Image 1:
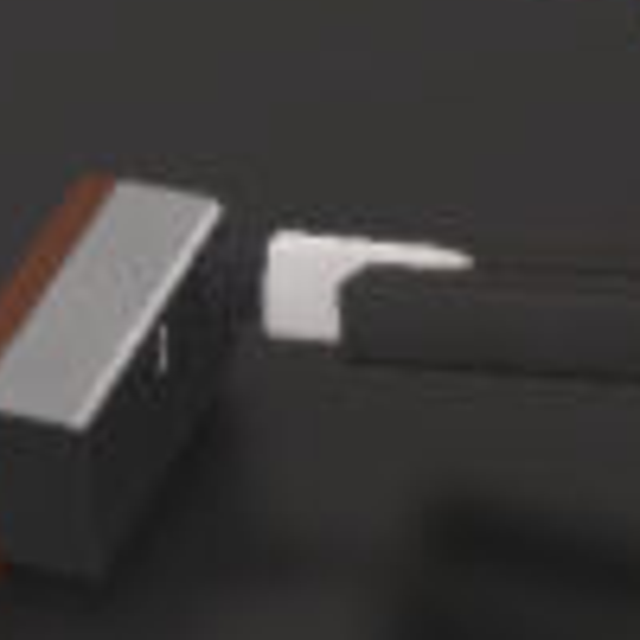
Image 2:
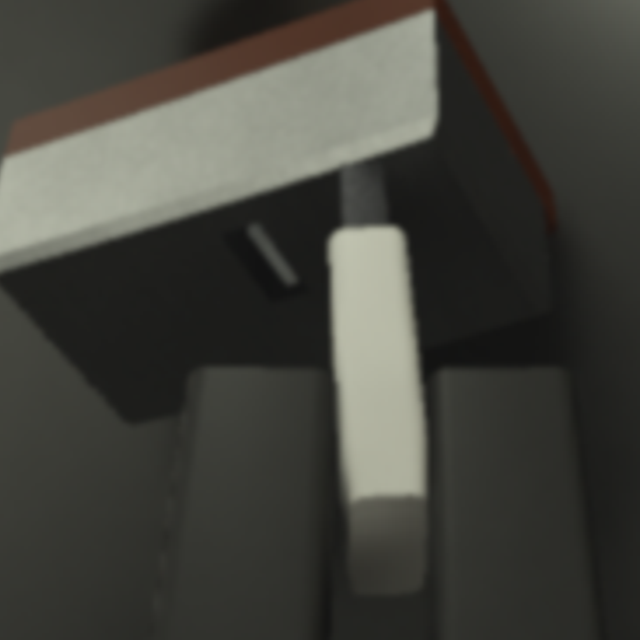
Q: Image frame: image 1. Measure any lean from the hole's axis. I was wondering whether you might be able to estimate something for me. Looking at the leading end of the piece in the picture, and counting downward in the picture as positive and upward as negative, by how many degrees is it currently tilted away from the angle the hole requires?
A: +5°
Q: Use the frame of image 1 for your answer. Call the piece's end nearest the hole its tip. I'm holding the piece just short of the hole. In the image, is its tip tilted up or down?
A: Down
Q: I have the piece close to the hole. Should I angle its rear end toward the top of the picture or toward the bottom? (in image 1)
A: Bottom
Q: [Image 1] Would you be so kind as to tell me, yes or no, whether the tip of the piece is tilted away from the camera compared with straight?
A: No
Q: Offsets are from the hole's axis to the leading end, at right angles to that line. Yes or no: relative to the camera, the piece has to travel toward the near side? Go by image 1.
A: Yes
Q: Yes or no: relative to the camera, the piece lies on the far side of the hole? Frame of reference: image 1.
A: Yes
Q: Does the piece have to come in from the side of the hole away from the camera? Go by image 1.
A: Yes
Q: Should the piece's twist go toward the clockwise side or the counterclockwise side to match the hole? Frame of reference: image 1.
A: counterclockwise
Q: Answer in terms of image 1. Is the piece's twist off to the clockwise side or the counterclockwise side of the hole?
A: clockwise
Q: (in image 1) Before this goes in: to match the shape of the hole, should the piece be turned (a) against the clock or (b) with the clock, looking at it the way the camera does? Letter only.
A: a
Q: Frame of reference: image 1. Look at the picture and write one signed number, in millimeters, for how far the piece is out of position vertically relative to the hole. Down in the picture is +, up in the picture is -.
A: -13.1 mm
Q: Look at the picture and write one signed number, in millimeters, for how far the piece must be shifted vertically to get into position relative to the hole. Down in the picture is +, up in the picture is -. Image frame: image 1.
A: +13.1 mm
